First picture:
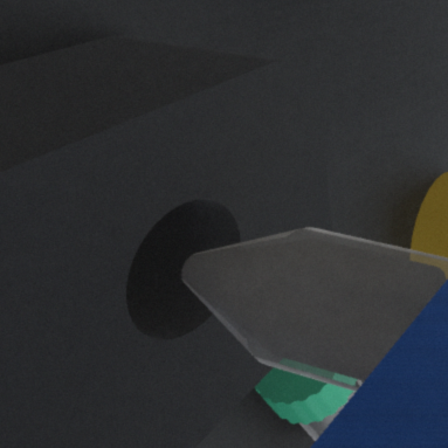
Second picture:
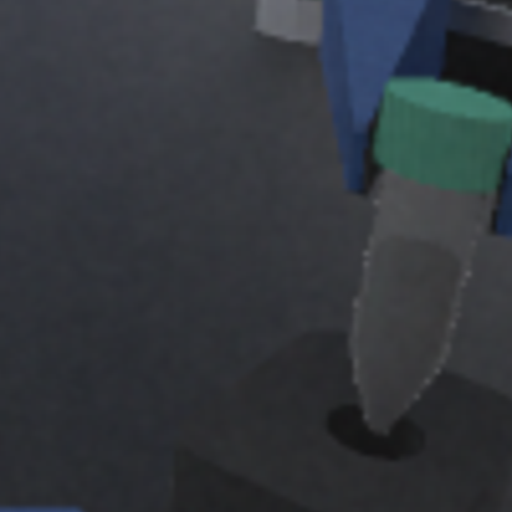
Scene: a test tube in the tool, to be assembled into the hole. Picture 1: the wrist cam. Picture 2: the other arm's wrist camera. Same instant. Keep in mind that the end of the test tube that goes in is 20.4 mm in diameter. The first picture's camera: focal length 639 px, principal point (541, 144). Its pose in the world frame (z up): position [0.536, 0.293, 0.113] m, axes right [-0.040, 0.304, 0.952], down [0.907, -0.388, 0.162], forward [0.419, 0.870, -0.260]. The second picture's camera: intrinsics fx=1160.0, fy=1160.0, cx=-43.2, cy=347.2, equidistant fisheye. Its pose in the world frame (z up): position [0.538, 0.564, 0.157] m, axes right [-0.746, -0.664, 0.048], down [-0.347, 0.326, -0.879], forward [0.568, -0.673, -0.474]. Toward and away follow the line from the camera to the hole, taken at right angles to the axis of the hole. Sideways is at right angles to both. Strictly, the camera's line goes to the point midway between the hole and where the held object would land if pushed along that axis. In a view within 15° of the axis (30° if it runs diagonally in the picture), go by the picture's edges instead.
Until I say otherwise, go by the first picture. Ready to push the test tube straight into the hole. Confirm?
Yes. It's lined up and straight, so slide it straight in.
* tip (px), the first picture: (194, 268)
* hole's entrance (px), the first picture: (189, 268)
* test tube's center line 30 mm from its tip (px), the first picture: (363, 312)
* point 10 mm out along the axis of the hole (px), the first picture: (242, 282)
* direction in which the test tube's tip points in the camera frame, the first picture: [-0.95, -0.16, 0.26]
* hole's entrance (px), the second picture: (375, 430)
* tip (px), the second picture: (377, 426)
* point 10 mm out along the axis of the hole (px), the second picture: (386, 389)
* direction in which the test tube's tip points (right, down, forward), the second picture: [-0.05, 0.88, 0.48]
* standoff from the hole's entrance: 1.0 mm
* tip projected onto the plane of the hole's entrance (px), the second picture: (376, 431)
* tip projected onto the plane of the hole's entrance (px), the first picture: (189, 267)
